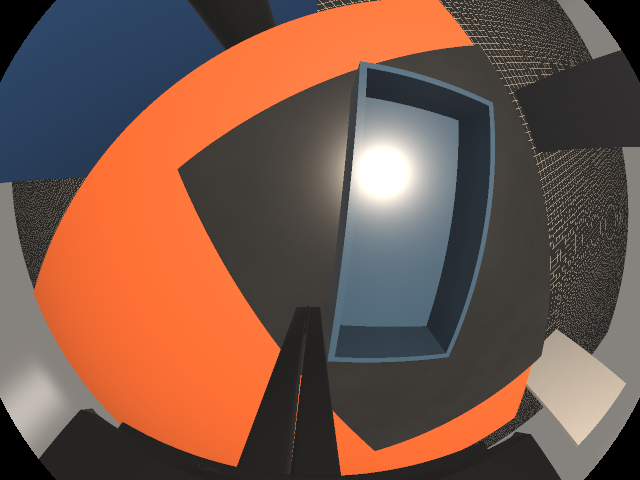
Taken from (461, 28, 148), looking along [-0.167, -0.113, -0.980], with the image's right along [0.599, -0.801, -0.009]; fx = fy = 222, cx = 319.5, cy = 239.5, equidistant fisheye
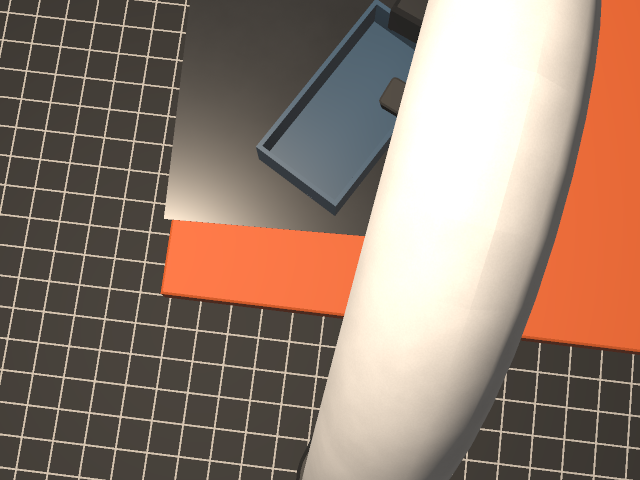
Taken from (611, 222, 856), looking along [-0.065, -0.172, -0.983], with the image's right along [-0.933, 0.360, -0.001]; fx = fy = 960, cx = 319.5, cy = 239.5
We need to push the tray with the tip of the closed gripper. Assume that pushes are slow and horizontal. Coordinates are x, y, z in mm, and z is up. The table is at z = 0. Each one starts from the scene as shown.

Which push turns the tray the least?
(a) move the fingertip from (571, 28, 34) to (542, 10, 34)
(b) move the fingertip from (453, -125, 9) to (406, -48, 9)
(a)

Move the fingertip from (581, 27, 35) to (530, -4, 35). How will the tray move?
It slides along with almost no turn.

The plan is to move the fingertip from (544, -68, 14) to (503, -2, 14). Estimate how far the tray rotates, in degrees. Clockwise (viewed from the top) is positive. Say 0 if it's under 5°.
-30
